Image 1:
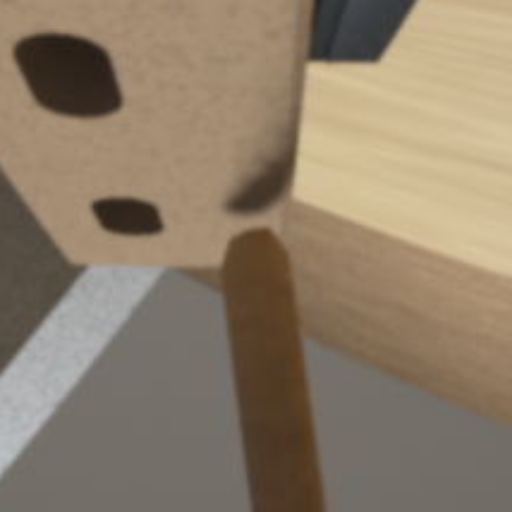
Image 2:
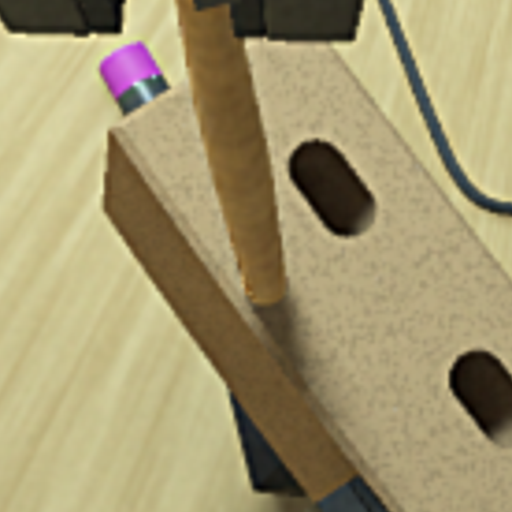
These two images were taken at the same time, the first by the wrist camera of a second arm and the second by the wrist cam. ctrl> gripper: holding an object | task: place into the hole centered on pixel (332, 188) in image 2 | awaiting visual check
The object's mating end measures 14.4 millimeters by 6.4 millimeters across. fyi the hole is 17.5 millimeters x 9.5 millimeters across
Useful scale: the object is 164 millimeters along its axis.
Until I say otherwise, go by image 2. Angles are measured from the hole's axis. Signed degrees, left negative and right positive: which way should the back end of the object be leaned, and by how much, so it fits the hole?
+11°
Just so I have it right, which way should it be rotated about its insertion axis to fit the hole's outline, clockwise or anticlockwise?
Anticlockwise
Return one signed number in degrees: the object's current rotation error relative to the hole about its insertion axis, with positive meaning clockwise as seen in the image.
22
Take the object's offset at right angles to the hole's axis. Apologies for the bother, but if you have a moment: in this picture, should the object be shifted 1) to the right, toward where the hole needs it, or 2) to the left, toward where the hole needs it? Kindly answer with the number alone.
1
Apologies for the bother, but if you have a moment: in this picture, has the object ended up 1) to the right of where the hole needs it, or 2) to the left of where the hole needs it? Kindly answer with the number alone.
2
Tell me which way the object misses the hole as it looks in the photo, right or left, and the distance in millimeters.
Left, 11.7 millimeters
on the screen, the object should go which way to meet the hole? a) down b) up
b
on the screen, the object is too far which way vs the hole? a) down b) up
a
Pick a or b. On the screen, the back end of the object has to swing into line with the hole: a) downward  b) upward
a
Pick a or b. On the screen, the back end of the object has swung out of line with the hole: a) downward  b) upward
b
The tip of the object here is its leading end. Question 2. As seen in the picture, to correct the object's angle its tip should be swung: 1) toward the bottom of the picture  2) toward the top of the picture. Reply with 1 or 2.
2
